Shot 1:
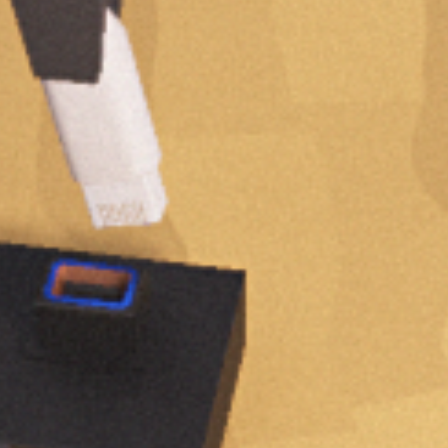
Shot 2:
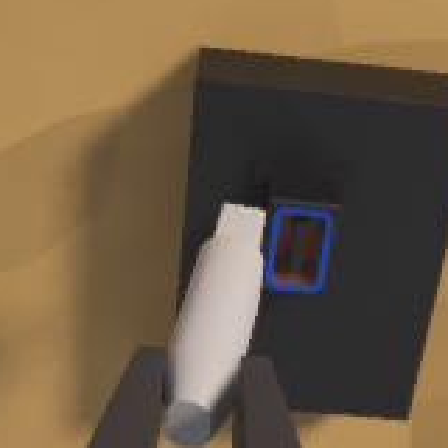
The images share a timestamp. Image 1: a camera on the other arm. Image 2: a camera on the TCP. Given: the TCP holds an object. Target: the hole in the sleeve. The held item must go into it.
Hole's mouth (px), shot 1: (91, 284)
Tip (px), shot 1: (130, 214)
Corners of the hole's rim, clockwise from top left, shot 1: (59, 264), (132, 272), (123, 304), (49, 295)
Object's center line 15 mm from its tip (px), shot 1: (103, 125)
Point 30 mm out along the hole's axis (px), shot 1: (77, 124)
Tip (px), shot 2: (241, 235)
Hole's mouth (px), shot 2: (299, 250)
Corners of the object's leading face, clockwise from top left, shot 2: (223, 201), (266, 209), (258, 268), (217, 261)
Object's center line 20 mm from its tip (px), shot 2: (212, 337)
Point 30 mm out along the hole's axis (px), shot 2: (310, 361)
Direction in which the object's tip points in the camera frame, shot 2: [0.16, -0.71, 0.69]
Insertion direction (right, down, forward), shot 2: [-0.01, -0.54, 0.84]
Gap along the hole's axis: 6.3 mm
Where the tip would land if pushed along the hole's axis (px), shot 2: (241, 216)
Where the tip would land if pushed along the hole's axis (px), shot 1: (132, 246)
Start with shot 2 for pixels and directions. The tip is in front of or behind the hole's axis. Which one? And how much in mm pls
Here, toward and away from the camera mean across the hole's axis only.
5.7 mm in front
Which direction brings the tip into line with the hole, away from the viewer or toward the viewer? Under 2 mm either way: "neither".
Away
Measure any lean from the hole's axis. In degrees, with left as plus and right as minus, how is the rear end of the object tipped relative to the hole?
+11°
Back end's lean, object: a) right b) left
b
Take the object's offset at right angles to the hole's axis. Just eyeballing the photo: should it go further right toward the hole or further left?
It should go further right.
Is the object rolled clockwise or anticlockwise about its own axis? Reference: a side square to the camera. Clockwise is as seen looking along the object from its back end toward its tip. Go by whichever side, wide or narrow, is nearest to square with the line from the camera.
Anticlockwise
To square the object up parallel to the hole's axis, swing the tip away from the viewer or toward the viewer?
Away
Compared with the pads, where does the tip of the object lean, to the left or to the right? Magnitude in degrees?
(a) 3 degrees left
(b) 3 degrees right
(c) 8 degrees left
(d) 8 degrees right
d
